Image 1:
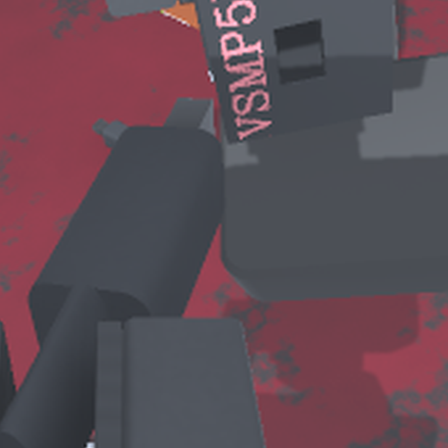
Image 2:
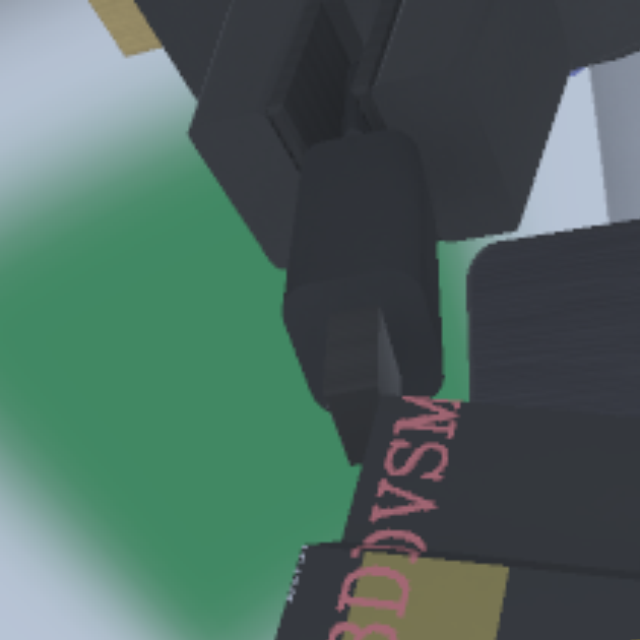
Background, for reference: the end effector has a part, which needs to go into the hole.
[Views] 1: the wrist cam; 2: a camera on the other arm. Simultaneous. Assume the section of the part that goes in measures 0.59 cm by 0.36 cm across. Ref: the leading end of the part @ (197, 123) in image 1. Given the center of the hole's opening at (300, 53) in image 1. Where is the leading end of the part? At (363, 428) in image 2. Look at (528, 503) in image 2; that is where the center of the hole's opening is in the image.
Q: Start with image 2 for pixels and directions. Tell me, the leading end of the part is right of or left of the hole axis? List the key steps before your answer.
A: Tip at (363, 428), hole at (528, 503)
Gap along the axis ≈ 1.2 mm
Pushed straight in, it lands at (359, 442)
Its miss has a component of 178.4 px left
Scale that way ≈ 14.94 px/mm
Offset = 178.4 / 14.94 = 11.9 mm
Answer: Left
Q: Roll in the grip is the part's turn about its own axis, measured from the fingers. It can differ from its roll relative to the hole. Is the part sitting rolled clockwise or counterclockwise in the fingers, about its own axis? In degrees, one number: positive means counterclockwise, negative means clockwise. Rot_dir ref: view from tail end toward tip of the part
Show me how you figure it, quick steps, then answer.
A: Across its tip, its midline runs from (336, 432) to (389, 423)
Square in the fingers, that would run from (337, 435) to (388, 420)
So it's rolled about 7° counterclockwise
Answer: 7
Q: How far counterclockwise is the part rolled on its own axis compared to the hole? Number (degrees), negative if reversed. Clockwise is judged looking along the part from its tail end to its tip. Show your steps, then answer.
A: Across its tip, its midline runs from (336, 432) to (389, 423)
Matched to the hole, that would run from (335, 430) to (390, 425)
So it's rolled about 6° clockwise
Answer: -6
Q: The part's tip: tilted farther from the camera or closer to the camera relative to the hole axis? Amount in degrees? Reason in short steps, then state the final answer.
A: Tip at (363, 428)
30 mm back along its center line: (370, 217)
If it were straight, that would be at (447, 126)
The difference has a component of 95.1 px farther from the camera
At about 10.53 px/mm, that's 95.1 / 10.53 = 9.0 mm
Its tail end leans asin(9.0 / 30) = 17° that way, so its tip points closer to the camera
Answer: Closer, 17°
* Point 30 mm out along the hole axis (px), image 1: (339, 302)
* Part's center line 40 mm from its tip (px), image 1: (63, 400)
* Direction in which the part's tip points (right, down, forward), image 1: [0.31, -0.71, 0.63]
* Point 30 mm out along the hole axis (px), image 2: (584, 201)
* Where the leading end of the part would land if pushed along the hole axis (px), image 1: (197, 115)
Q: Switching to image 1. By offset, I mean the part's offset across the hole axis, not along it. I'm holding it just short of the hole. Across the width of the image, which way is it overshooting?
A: To the left.
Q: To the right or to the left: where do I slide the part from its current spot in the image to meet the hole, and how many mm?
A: To the right, 10.8 mm
